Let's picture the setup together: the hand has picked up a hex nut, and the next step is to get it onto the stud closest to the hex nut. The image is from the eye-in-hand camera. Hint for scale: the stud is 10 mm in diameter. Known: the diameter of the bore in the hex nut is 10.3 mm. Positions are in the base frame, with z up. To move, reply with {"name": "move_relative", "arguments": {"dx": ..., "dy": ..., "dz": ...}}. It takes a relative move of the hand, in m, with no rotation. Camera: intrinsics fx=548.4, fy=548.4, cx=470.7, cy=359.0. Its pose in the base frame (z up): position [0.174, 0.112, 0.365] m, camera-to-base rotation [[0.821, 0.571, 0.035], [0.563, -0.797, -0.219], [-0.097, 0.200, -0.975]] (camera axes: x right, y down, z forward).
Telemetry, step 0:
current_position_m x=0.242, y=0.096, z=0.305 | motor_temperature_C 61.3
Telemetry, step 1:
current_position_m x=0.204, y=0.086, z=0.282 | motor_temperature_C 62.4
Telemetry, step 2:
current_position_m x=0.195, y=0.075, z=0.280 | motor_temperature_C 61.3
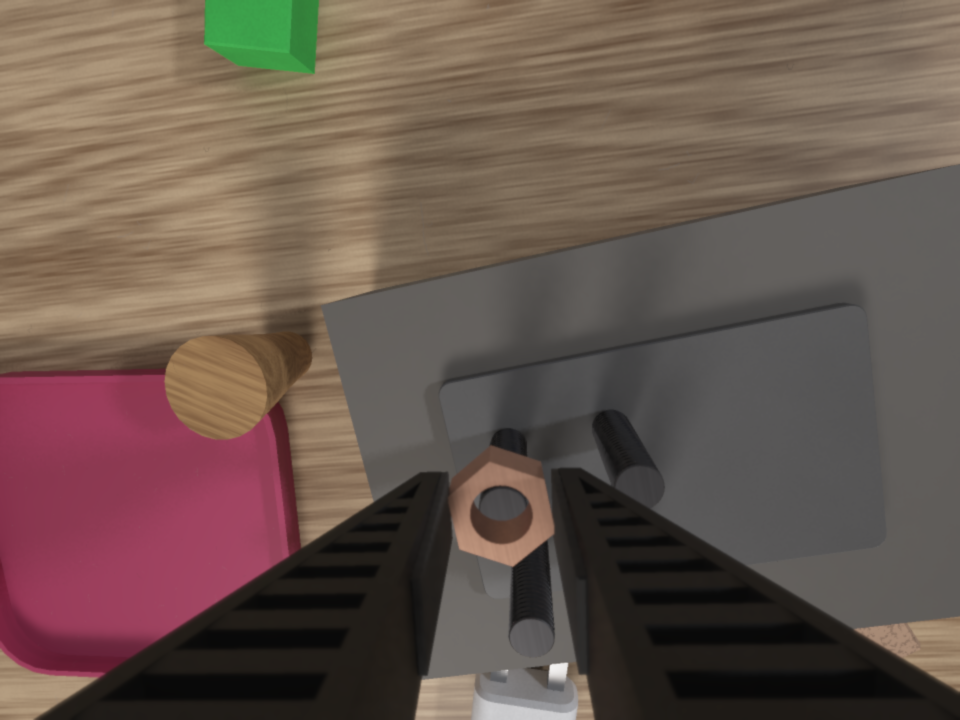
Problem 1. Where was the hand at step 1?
x=0.204, y=0.086, z=0.282
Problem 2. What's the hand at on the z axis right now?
0.280
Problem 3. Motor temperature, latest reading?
61.3 C
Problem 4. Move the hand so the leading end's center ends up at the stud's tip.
{"name": "move_relative", "arguments": {"dx": 0.005, "dy": -0.007, "dz": -0.010}}
